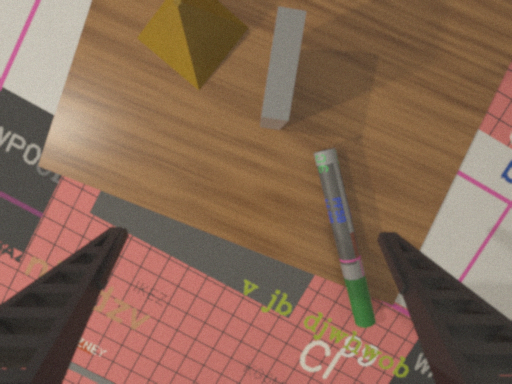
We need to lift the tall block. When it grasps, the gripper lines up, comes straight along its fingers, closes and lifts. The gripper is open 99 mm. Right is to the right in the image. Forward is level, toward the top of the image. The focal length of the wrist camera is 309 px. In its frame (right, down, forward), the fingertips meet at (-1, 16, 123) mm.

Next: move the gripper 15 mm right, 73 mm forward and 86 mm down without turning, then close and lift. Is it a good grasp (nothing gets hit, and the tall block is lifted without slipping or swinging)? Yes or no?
Yes

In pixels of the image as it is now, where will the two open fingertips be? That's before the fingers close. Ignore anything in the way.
(199, 88) and (353, 91)

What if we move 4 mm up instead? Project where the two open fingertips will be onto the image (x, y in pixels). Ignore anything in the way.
(123, 234) and (382, 238)

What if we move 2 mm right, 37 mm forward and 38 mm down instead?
(159, 140) and (354, 144)

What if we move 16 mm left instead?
(86, 231) and (336, 235)

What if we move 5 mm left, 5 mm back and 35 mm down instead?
(146, 223) and (340, 227)

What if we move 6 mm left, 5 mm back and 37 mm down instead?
(146, 224) and (338, 227)

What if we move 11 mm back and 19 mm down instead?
(145, 244) and (360, 247)

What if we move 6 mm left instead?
(113, 231) and (363, 235)

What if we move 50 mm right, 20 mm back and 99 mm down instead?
(254, 225) and (391, 227)
